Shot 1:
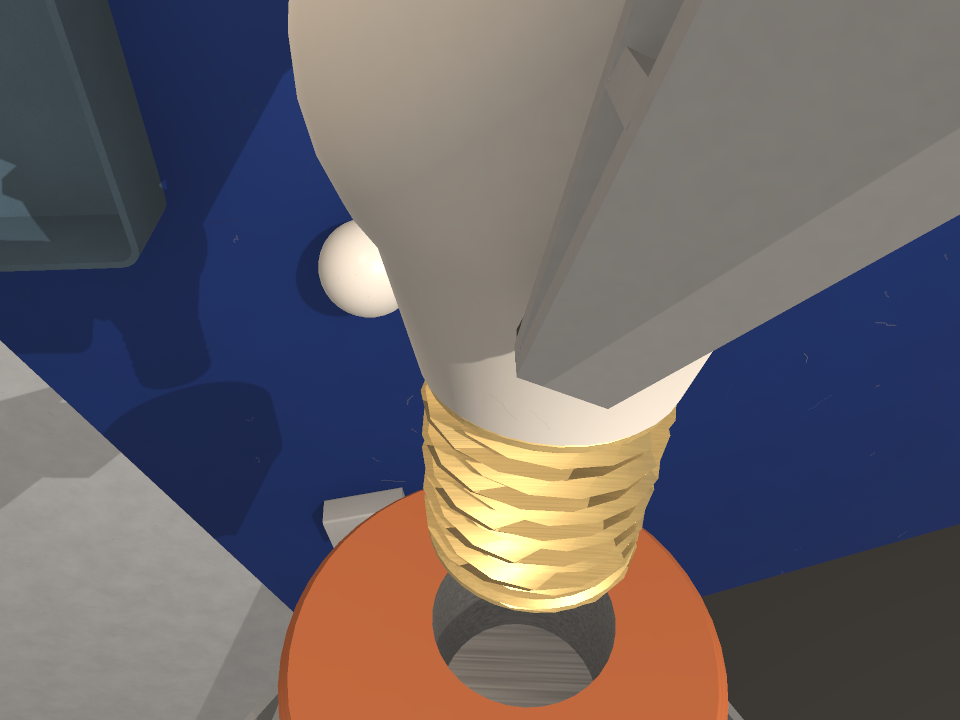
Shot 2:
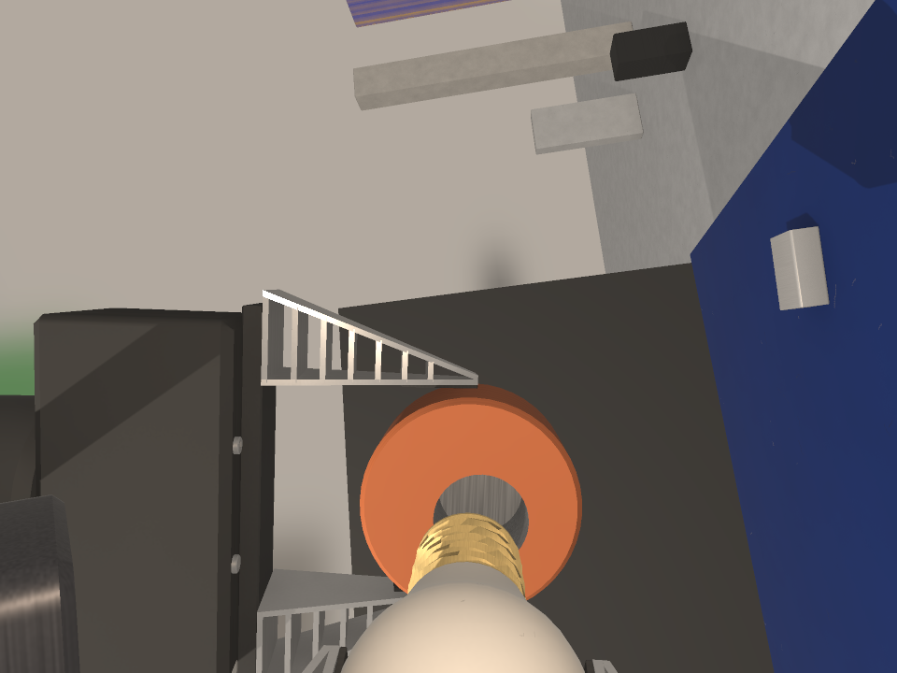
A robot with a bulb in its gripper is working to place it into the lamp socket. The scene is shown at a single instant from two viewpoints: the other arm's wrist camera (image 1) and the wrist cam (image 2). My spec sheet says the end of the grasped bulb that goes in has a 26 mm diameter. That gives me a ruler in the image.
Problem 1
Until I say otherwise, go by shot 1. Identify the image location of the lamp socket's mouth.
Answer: (523, 613)
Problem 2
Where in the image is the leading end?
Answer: (530, 522)
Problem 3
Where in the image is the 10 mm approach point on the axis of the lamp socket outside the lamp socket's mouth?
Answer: (525, 573)
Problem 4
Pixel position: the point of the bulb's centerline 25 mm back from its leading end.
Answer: (549, 360)
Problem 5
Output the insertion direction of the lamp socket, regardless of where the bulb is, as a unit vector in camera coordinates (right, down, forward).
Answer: [0.01, 0.80, 0.60]
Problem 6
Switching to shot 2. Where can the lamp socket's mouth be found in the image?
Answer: (480, 521)
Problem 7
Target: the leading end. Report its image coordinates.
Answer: (467, 560)
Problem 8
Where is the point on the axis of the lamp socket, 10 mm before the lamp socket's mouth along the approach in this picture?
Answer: (481, 535)
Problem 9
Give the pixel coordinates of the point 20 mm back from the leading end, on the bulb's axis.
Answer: (466, 606)
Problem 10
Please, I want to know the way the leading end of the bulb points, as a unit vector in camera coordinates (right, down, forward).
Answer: [0.05, -0.12, 0.99]
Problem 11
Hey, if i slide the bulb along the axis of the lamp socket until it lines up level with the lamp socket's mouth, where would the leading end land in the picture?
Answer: (469, 520)
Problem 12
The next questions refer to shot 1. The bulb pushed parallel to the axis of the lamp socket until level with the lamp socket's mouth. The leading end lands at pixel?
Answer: (523, 634)
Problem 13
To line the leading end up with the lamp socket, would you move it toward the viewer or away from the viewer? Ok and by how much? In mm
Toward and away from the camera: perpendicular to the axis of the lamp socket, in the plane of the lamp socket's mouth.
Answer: Away, 3.3 mm
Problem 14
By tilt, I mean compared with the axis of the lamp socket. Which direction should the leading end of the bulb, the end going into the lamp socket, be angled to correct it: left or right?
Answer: right
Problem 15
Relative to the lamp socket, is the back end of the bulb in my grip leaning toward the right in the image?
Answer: Yes
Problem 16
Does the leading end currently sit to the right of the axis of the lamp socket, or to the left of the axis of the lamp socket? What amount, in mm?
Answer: Right, 0.3 mm
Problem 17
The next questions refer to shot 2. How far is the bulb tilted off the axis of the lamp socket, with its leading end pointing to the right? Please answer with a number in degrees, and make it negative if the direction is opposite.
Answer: 0
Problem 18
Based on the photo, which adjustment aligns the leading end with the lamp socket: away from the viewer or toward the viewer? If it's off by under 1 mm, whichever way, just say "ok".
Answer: ok
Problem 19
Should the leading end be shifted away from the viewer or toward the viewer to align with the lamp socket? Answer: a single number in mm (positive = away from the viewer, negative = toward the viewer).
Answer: 0.1
